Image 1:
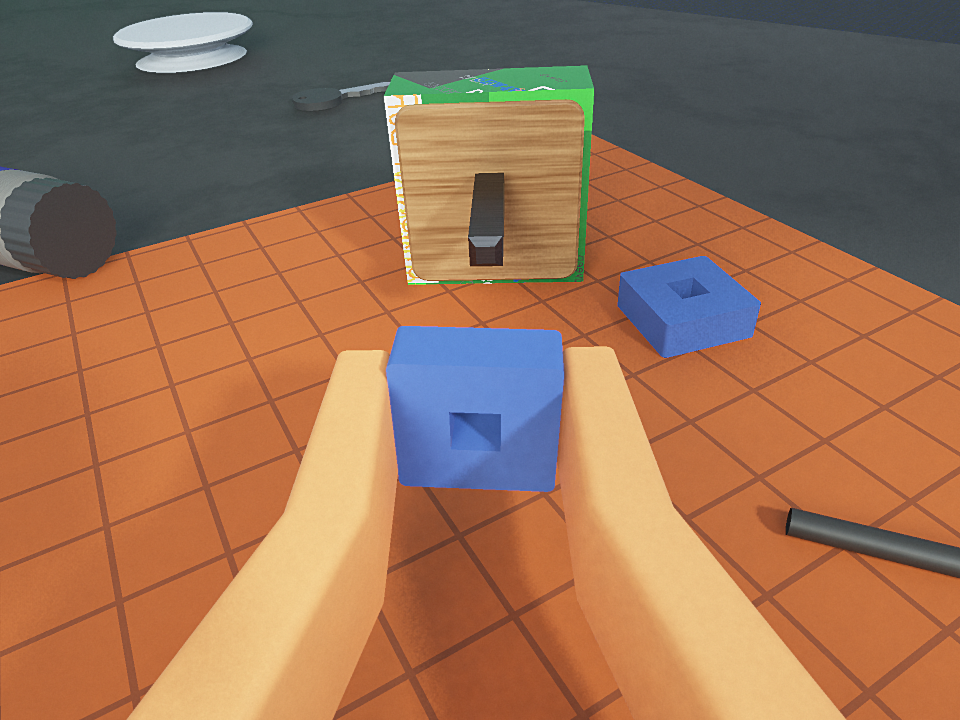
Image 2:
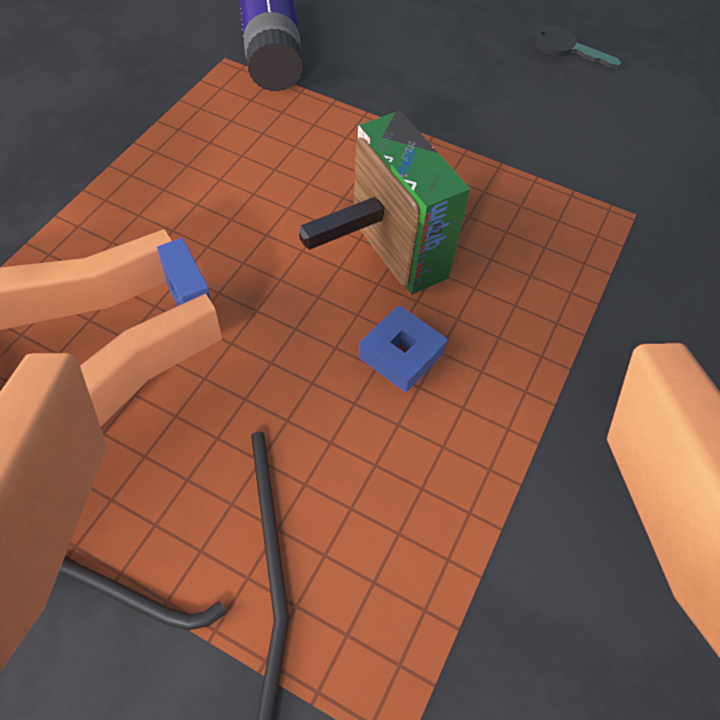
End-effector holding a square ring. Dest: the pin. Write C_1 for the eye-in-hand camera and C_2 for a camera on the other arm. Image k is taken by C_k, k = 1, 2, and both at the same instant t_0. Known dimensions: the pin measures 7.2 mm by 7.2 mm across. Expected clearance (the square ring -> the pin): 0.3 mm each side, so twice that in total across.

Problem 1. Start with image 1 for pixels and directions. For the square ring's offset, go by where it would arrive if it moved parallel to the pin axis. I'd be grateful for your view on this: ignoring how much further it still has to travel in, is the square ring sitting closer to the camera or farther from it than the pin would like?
farther

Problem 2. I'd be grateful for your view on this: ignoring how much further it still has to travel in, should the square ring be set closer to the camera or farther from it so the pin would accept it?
closer

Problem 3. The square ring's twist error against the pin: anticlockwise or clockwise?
The twist error is clockwise.
